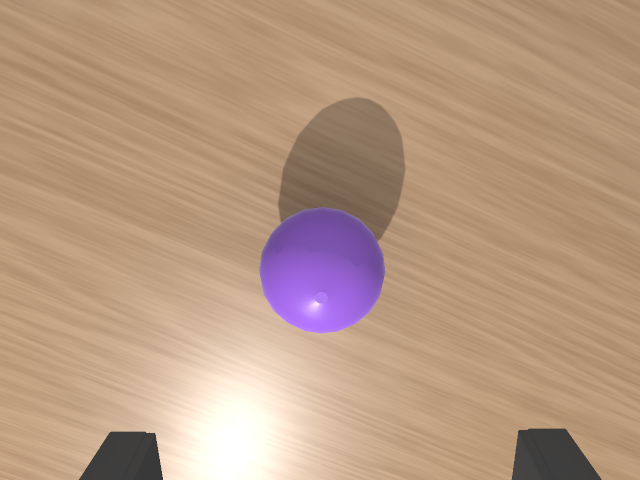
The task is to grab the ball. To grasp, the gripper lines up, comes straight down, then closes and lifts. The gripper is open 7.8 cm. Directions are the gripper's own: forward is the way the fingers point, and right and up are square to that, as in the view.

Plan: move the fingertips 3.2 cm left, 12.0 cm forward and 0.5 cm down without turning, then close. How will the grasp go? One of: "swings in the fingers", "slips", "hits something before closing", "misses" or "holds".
hits something before closing

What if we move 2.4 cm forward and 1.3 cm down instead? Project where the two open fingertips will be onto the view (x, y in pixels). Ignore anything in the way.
[194, 438] and [477, 436]

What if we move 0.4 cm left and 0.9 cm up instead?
[137, 434] and [495, 431]
